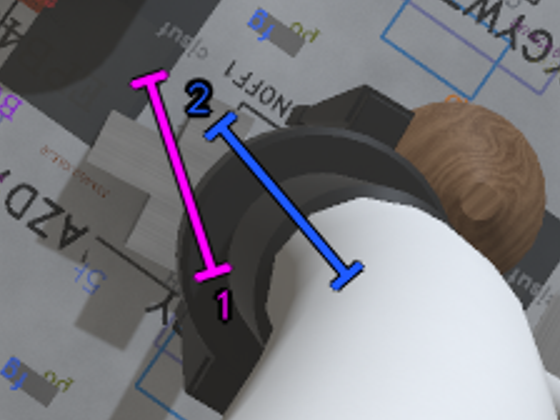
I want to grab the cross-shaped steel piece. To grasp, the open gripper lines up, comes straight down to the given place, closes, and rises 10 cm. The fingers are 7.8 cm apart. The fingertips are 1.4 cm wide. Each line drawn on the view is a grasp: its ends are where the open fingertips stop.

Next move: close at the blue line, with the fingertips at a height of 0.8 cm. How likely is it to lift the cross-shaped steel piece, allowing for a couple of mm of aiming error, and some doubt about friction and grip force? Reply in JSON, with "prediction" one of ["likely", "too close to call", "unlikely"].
{"prediction": "unlikely"}
